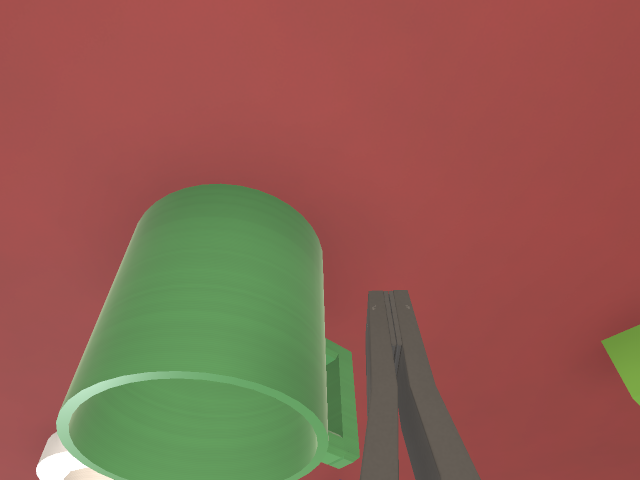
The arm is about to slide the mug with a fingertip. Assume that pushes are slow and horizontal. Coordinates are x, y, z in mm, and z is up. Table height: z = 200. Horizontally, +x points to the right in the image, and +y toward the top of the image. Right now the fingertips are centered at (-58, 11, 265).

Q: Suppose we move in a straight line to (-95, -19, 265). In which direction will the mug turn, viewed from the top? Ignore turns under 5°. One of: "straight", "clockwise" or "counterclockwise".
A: straight
